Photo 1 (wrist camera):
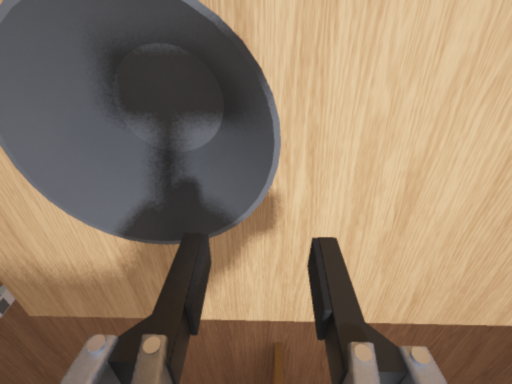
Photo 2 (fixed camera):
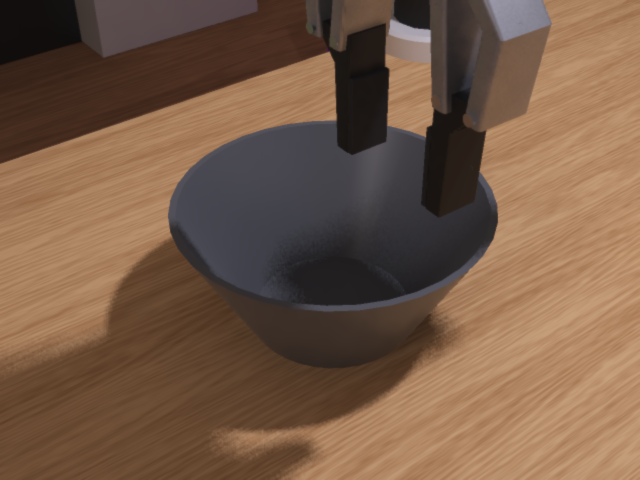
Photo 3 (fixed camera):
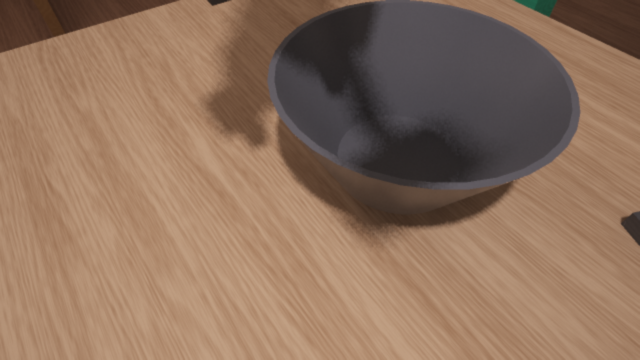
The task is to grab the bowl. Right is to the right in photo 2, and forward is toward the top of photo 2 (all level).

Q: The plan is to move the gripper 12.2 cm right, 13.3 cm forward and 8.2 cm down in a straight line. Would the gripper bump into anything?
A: No
